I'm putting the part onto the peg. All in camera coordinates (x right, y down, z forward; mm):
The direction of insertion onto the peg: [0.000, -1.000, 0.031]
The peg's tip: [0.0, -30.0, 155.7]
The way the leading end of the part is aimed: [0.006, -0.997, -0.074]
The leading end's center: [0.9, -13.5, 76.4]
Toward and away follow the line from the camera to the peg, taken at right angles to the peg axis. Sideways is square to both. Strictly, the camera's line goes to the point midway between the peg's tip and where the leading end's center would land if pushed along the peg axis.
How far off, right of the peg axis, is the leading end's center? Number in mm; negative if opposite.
+1.3
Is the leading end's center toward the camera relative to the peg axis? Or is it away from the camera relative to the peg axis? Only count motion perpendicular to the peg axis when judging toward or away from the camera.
Toward
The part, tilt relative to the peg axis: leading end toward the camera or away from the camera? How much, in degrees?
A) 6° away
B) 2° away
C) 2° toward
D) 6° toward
D
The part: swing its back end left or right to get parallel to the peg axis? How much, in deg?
0°
